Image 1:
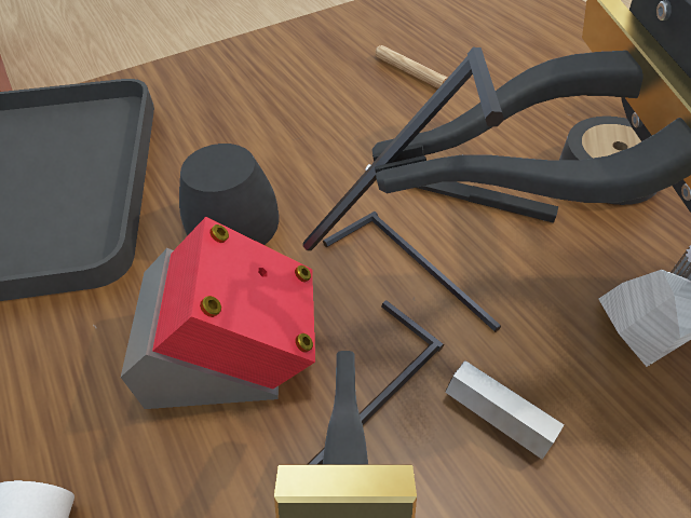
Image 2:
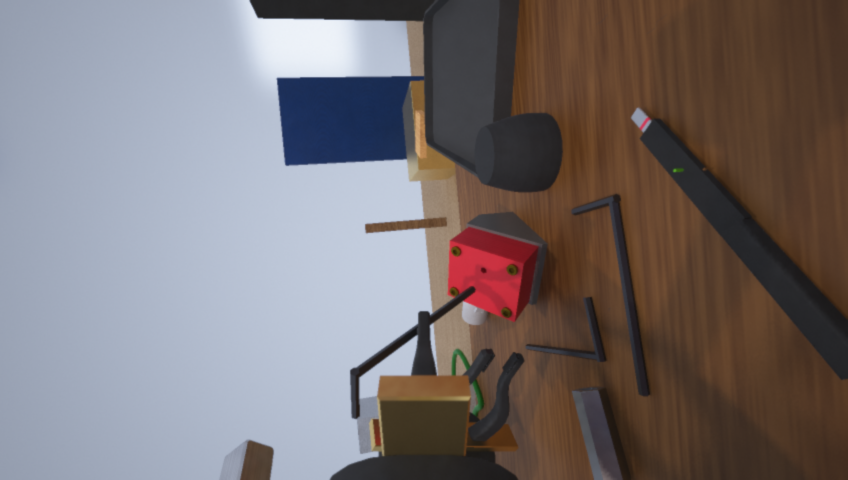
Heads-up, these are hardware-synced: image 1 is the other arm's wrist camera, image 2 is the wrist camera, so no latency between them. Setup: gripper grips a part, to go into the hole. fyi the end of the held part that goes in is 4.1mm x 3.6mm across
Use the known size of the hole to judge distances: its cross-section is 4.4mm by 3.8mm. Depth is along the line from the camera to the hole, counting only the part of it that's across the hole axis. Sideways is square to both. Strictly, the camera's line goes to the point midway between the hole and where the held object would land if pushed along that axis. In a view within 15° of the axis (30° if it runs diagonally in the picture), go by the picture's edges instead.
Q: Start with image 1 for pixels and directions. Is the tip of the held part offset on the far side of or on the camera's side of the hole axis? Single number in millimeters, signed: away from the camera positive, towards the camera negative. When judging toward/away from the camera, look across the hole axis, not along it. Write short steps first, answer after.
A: Image 1: tip at [307, 246], hole at [262, 272]
Image 2: tip at [473, 288], hole at [483, 270]
Let g be the gap along the axis, d the offset away from image 1's camera, and s the offset downward in image 1
s ≈ 3.2 mm
In image 1 it looks 16.9 mm out along the axis: 0.76 g + 0.65 d - 0.01 s = 16.9
In image 2 it looks 11.3 mm out along the axis: 0.63 g - 0.77 d + 0.03 s = 11.3
Solving: g = 20.4 mm, d = 2.2 mm
Answer: +2.2
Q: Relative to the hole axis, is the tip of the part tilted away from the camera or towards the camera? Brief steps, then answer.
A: If it were straight, the part would be seen about 55° from end-on
It's seen about 51° from end-on
Its back end leans 55 - 51 = 4° towards the camera, so its tip points away from the camera
Answer: away
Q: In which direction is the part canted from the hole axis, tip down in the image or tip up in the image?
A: down
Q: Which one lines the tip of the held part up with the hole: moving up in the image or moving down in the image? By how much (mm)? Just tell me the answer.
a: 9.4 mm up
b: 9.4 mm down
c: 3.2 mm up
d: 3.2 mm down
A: c
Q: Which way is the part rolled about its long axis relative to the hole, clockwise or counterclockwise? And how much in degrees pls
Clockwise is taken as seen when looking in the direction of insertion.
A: Unclear from this view: probably between 18° clockwise and 16° counterclockwise. A closer look or another angle would help.
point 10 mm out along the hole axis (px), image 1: [279, 257]
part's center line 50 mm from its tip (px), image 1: [398, 145]
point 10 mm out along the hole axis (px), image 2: [475, 277]
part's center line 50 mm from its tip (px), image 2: [409, 335]
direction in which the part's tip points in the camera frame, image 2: [0.68, -0.34, 0.65]
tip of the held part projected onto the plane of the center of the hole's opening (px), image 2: [489, 272]
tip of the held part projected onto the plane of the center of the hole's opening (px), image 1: [271, 276]
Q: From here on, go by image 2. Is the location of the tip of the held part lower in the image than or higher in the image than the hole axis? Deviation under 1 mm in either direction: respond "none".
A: lower
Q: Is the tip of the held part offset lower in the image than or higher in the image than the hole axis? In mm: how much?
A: lower, 3.3 mm
